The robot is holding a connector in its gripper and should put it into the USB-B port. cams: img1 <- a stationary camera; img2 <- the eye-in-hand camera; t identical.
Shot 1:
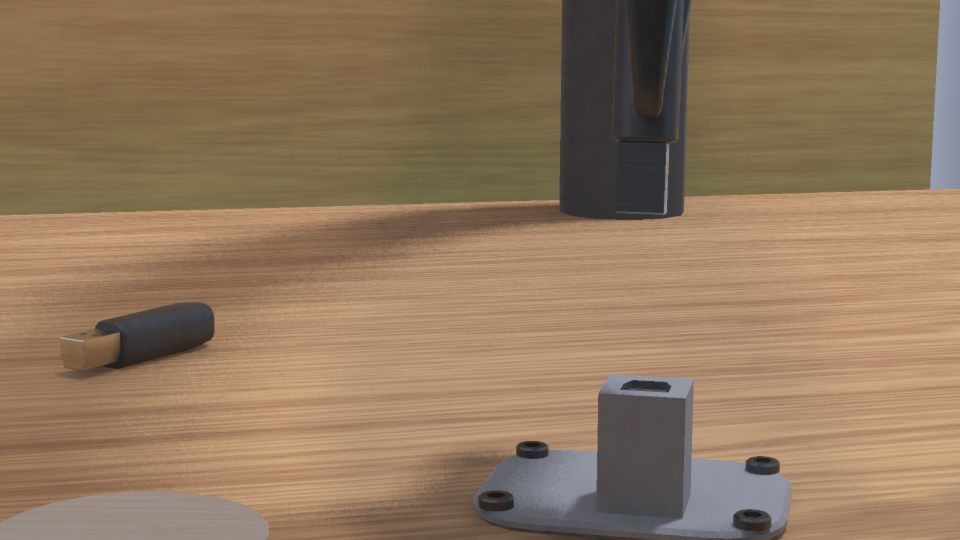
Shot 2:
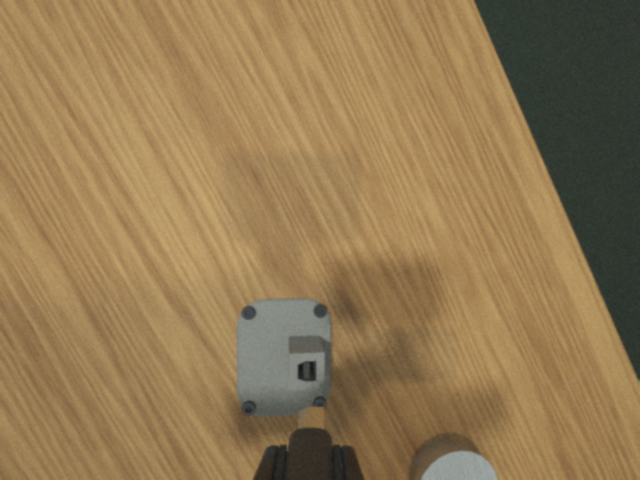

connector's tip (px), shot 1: [642, 213]
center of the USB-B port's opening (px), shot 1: [646, 386]
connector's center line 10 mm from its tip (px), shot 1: [644, 153]
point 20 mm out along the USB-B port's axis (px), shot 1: [649, 270]
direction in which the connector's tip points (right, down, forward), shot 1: [-0.03, 1.00, 0.06]
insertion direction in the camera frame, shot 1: [0.00, 0.98, 0.18]
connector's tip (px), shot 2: [311, 419]
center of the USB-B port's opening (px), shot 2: [307, 371]
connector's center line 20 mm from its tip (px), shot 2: [309, 468]
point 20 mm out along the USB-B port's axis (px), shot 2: [311, 397]
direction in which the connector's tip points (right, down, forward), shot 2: [0.00, -0.03, 1.00]
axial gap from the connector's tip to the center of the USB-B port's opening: 29 mm
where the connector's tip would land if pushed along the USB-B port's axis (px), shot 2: [304, 375]
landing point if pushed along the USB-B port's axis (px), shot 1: [638, 384]
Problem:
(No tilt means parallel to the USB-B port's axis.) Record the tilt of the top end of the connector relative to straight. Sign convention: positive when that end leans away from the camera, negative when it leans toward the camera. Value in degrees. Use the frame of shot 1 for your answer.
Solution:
7°
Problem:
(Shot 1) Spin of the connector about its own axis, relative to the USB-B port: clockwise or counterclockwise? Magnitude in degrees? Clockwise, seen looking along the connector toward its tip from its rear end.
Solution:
0°
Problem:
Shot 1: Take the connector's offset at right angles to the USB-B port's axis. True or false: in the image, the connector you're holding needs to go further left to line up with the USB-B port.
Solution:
False
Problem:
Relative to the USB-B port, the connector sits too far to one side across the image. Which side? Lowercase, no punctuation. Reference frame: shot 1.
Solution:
left
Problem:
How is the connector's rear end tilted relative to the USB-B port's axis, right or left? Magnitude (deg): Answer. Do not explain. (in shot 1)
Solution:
right, 1°
